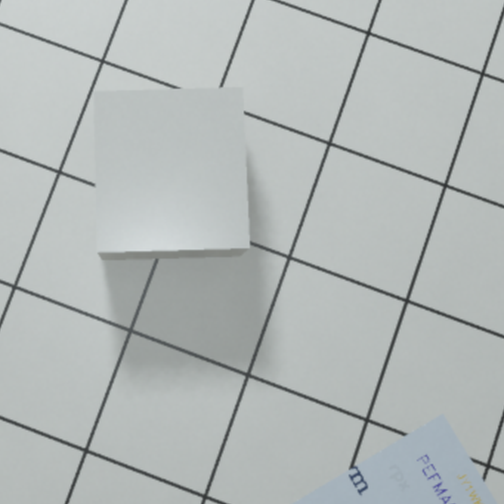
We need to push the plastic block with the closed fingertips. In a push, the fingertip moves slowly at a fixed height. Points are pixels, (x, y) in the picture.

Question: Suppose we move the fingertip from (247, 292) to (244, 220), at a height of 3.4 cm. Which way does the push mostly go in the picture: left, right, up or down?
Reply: up

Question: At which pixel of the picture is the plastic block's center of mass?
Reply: (169, 177)

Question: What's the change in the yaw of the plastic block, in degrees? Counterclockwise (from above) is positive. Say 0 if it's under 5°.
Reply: 18
